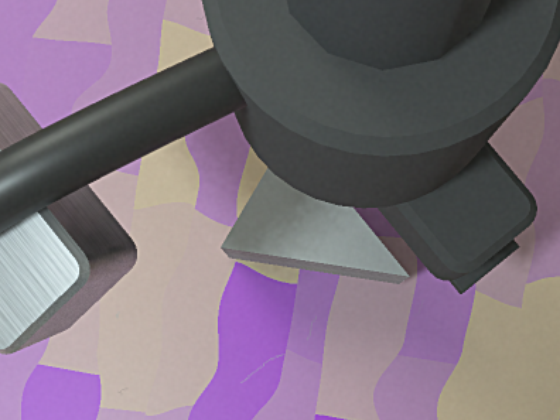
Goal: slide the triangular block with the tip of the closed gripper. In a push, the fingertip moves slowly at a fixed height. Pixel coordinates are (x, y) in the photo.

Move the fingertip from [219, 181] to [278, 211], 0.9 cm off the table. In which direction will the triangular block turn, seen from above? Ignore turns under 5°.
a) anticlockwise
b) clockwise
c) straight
c
